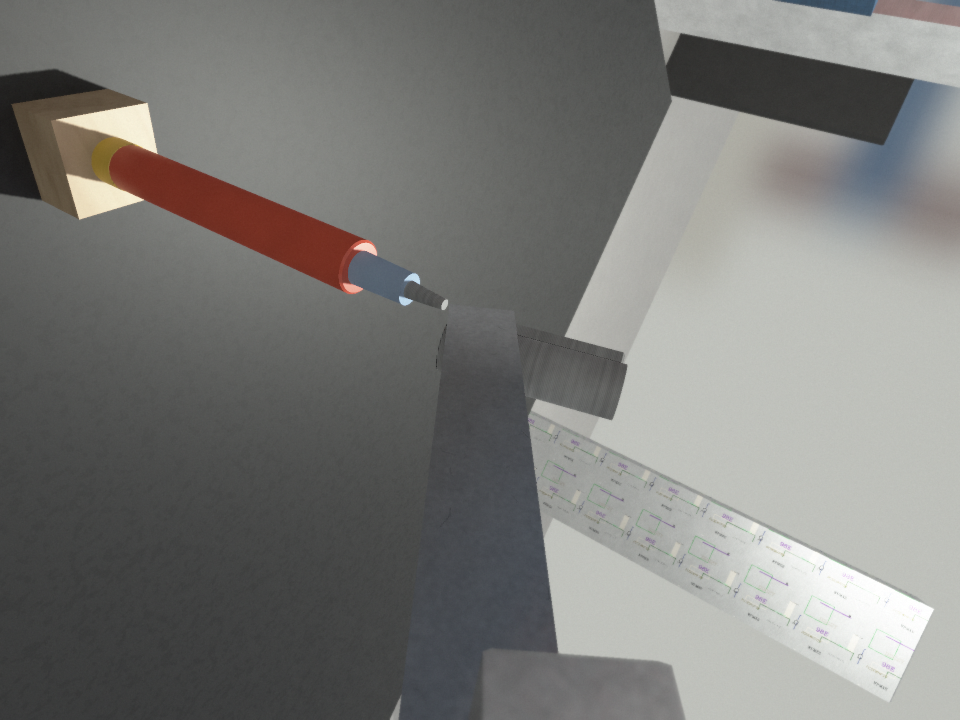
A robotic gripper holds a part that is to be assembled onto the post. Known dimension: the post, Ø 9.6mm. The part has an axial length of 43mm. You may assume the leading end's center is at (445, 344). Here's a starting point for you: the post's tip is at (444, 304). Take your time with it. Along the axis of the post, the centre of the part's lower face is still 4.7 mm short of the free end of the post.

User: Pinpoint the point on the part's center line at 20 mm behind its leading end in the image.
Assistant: (523, 366)
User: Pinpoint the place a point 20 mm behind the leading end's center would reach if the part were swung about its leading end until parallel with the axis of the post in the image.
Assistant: (514, 376)
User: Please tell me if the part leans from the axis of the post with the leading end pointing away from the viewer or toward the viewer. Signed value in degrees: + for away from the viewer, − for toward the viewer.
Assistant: -14
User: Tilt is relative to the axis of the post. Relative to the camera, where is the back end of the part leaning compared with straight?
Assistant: Away from the camera
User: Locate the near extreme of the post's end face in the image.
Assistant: (442, 303)
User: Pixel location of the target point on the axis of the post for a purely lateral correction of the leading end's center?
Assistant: (460, 311)
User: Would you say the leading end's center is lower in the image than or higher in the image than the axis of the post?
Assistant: Lower
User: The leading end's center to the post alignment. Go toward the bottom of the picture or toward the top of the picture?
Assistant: Up
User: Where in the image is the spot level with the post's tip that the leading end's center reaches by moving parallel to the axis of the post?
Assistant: (429, 337)
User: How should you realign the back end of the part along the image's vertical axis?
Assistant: Tilt it down
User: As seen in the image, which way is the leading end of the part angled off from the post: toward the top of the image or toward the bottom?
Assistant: bottom
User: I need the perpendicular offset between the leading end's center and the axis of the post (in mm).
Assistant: 9
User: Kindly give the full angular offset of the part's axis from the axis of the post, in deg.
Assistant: 17
